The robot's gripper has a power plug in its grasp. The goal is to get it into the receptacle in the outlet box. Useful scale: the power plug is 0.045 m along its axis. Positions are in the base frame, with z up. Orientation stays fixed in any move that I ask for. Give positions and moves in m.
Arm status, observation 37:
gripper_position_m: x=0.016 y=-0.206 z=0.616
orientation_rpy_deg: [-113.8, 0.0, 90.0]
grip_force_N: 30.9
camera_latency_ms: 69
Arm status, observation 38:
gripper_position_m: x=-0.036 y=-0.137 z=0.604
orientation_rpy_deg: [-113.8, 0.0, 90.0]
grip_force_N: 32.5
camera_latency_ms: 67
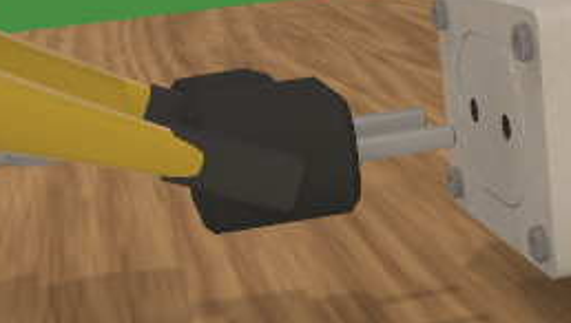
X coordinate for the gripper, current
-0.036
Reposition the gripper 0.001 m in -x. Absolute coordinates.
x=-0.037 y=-0.137 z=0.604
